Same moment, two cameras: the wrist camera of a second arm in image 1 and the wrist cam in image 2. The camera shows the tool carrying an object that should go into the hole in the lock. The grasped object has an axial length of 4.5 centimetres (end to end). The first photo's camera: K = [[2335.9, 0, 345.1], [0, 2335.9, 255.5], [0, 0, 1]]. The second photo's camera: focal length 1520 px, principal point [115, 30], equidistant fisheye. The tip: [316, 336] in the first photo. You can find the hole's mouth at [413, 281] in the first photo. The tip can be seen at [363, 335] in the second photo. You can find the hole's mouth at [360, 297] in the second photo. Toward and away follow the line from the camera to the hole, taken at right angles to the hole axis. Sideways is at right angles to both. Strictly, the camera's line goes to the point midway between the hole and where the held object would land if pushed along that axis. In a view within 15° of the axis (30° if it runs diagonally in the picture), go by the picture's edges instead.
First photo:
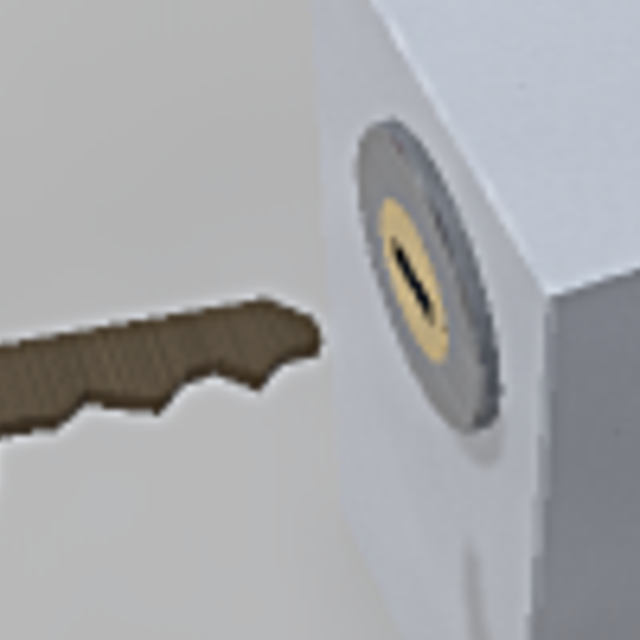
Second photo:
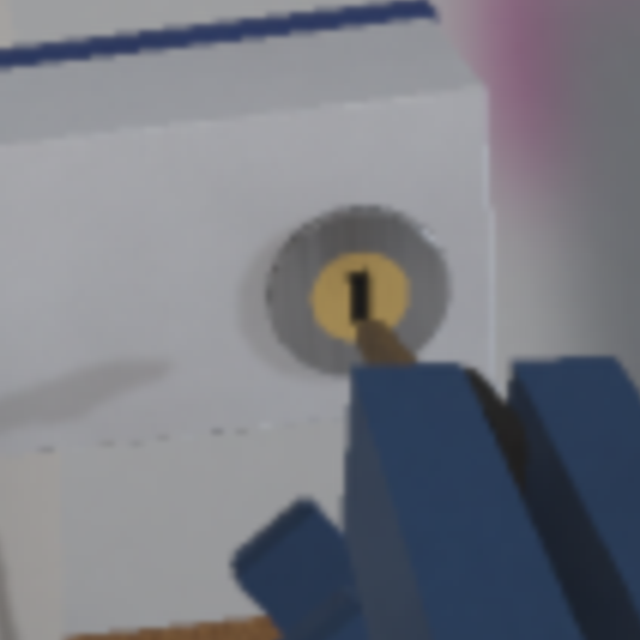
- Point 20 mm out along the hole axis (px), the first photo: [168, 360]
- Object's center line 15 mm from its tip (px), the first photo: [128, 371]
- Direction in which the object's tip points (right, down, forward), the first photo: [0.92, -0.16, 0.35]
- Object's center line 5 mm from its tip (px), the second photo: [376, 351]
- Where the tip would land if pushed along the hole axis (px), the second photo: [354, 307]
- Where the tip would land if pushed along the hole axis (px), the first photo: [421, 302]
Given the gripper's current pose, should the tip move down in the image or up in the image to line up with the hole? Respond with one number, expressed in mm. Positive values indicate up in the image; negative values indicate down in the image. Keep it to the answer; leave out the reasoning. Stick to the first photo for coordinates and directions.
1.8
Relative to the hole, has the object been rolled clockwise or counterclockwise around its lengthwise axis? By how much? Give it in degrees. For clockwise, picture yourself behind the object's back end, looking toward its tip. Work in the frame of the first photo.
Can't tell exactly from this view: probably between 26° clockwise and 3° counterclockwise. I'd look again from closer, or from another side.
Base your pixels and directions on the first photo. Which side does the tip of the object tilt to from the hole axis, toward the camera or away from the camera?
Away
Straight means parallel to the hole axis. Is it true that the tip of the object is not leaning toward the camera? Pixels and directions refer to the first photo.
Yes
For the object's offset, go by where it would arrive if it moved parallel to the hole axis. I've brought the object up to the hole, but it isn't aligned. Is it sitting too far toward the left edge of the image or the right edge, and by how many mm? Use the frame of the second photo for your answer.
The left edge, 1.3 mm
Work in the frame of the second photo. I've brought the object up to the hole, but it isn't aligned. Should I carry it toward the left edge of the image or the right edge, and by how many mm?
The right edge, 1.3 mm
